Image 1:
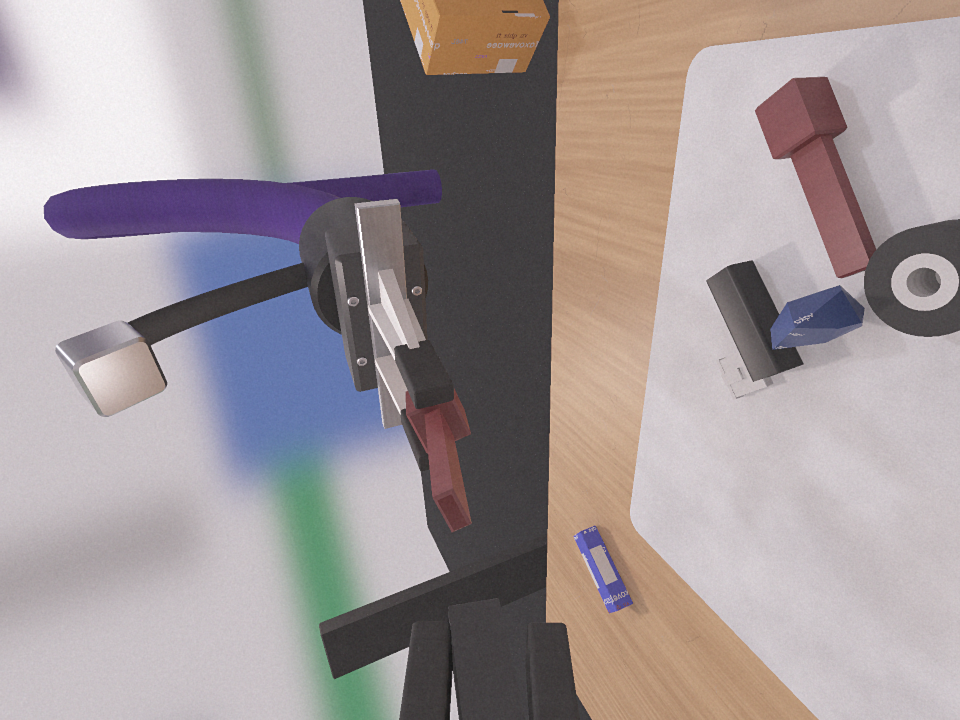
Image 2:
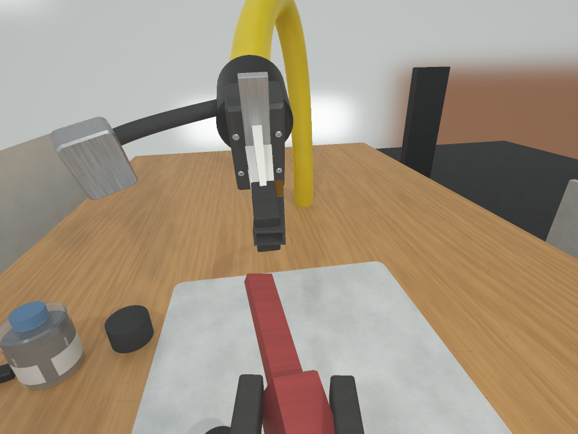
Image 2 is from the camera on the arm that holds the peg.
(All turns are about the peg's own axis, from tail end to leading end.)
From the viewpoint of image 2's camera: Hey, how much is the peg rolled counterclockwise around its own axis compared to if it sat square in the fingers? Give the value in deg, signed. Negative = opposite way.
-21.6
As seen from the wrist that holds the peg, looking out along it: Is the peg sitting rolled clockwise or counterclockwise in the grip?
clockwise
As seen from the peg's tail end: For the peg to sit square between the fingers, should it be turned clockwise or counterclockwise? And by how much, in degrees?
21.6° counterclockwise
